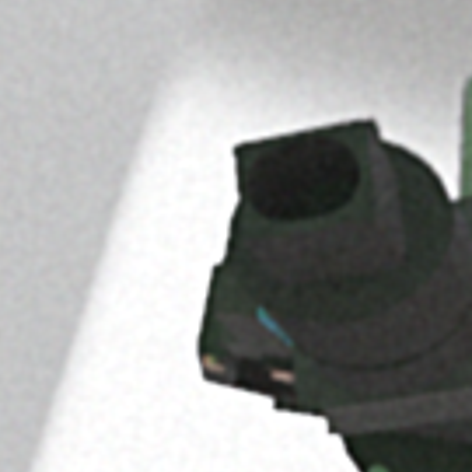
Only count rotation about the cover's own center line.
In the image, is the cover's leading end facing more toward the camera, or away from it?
toward
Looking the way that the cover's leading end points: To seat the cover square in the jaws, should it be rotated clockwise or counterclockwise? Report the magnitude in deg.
17° counterclockwise
